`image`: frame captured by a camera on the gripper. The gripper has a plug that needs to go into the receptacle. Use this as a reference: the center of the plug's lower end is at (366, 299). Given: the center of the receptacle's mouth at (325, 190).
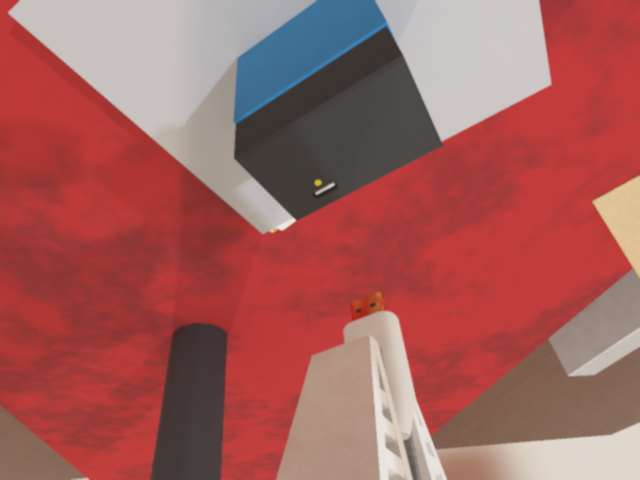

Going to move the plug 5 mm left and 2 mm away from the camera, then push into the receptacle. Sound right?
No. Swing the plug's rear end 3° right and 7° away from the camera, pivoting on its tip. Then make that move, and guide it straight in.

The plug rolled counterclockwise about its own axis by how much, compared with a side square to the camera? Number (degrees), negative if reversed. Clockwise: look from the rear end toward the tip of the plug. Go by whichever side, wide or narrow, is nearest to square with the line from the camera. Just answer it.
22
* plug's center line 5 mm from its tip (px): (369, 316)
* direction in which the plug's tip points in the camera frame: [-0.04, -0.67, 0.74]
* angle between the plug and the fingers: 0°
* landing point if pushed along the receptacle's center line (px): (340, 181)
